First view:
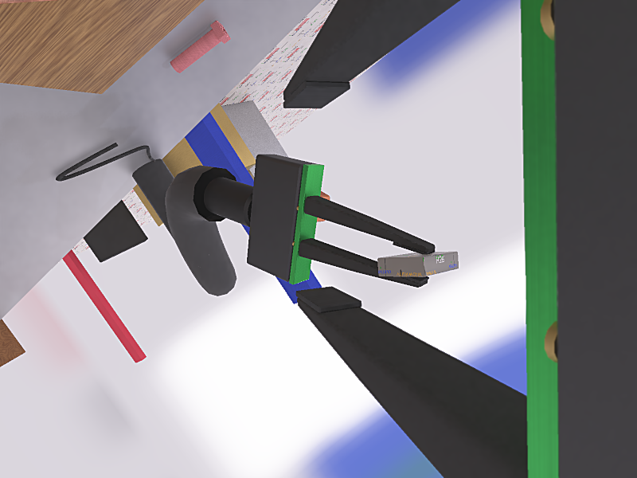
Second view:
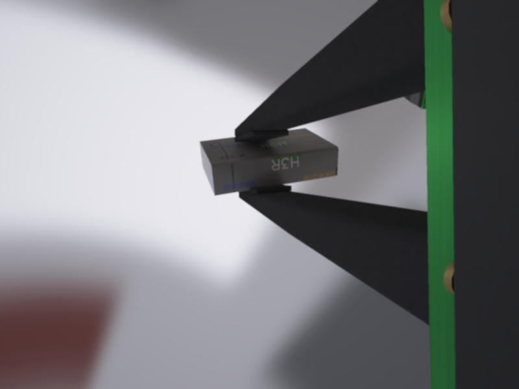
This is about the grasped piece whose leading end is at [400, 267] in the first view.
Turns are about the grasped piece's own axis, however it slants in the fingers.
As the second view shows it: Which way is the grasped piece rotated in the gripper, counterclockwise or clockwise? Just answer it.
clockwise
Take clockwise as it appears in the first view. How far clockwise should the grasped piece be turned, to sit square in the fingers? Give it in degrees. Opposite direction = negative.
19
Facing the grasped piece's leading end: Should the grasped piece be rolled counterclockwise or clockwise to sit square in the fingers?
clockwise
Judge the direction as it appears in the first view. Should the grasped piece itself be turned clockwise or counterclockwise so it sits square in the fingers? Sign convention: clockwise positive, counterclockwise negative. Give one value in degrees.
19
